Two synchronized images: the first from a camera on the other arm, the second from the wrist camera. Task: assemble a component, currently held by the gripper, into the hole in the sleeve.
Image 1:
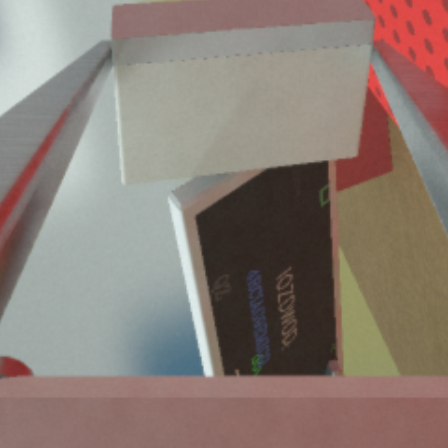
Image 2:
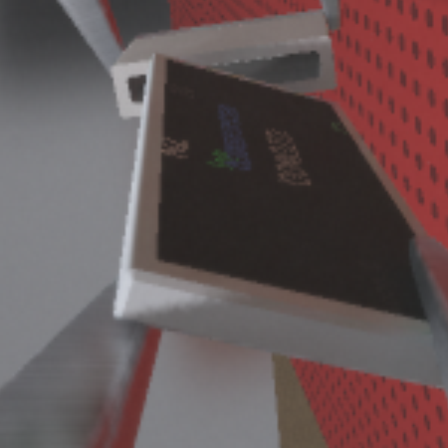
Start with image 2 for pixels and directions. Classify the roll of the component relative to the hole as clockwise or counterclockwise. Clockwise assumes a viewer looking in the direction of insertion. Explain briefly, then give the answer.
Across its leading end, its midline runs from (153, 64) to (331, 113)
Matched to the hole, that would run from (151, 105) to (335, 74)
So it's rolled about 25° clockwise
So: Clockwise

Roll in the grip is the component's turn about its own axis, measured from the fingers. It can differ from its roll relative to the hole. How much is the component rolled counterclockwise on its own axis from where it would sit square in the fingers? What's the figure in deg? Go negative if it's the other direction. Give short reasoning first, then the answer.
Across its leading end, its midline runs from (153, 64) to (331, 113)
Square in the fingers, that would run from (150, 93) to (336, 85)
So it's rolled about 18° clockwise
So: -18

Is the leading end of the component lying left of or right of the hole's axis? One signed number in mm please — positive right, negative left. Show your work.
Leading end at (244, 89), hole at (224, 77)
Gap along the axis ≈ 3.5 mm
Pushed straight in, it lands at (245, 86)
Its miss has a component of 22.1 px right
Scale that way ≈ 3.59 px/mm
Offset = 22.1 / 3.59 = 6.2 mm
So: +6.2

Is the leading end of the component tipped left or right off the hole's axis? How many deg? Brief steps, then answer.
Leading end at (244, 89)
50 mm back along its center line: (261, 143)
If it were straight, that would be at (233, 148)
The difference has a component of 25.7 px right
At about 4.51 px/mm, that's 25.7 / 4.51 = 5.7 mm
Its back end leans asin(5.7 / 50) = 7° that way, so its leading end points left
So: 7 degrees left

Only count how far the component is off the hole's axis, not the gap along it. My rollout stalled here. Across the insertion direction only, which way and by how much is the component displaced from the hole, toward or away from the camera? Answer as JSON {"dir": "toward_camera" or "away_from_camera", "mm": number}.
{"dir": "away_from_camera", "mm": 1.1}

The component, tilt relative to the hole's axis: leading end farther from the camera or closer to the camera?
Farther

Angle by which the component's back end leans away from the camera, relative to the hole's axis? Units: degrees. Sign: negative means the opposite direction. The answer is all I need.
-3
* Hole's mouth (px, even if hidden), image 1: (239, 148)
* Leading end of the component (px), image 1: (256, 147)
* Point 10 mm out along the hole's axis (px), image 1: (238, 177)
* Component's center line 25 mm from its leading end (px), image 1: (263, 212)
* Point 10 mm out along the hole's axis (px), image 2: (221, 86)
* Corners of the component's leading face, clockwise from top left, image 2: (156, 55), (334, 104), (329, 121), (151, 73)
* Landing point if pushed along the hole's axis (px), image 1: (256, 137)

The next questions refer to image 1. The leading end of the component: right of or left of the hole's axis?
Right
